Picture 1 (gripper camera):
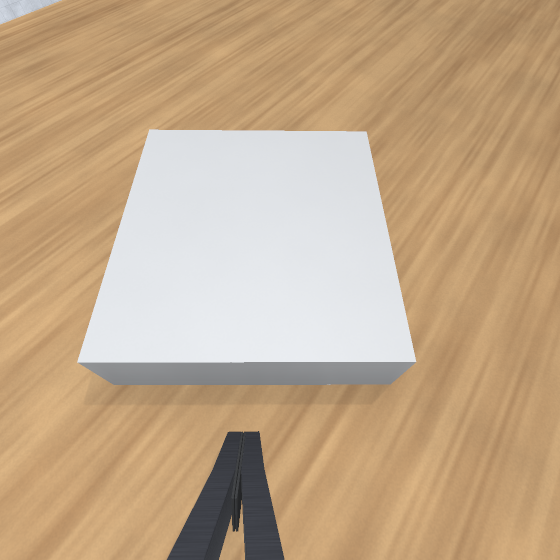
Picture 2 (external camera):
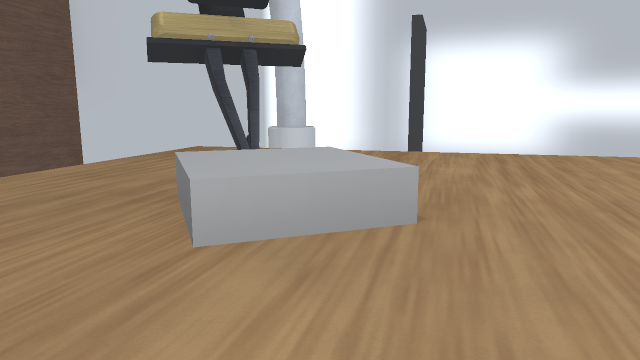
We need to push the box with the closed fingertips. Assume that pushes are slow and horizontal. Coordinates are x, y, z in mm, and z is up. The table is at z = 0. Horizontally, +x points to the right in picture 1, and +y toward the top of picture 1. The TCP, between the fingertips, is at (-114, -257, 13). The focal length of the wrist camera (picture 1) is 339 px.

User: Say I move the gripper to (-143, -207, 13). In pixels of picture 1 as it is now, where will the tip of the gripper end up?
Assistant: (180, 304)

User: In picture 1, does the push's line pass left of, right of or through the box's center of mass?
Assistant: Left of it

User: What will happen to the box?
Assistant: It slides, and turns clockwise by about 20° (seen from above).
